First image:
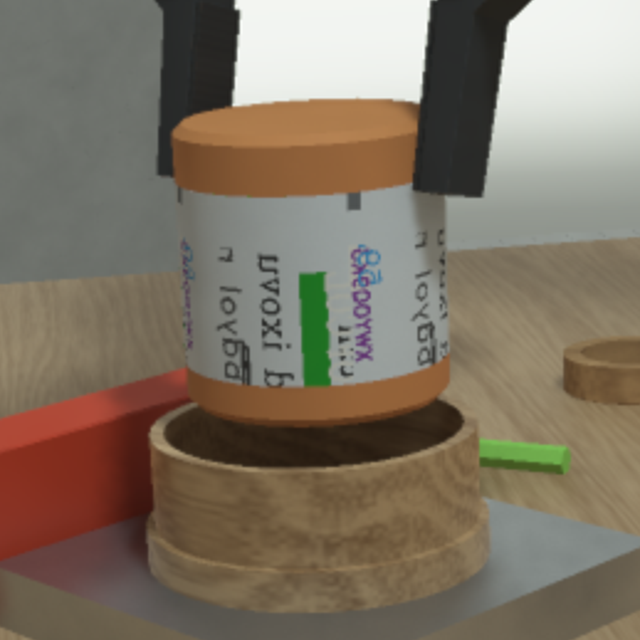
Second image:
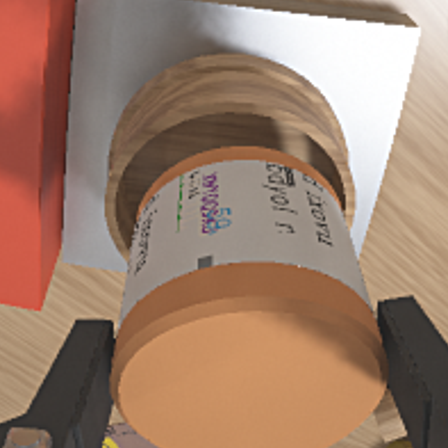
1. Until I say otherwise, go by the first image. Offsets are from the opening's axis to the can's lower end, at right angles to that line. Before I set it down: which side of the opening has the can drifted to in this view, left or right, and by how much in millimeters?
Right, 1.5 millimeters

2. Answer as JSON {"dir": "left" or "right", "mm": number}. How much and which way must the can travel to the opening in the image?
{"dir": "left", "mm": 1.5}

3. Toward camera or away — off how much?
1.7 mm toward the camera.

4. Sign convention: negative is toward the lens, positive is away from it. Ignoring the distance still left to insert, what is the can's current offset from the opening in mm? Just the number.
-1.7

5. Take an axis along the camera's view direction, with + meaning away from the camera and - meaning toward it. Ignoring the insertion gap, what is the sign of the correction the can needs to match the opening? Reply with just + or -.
+
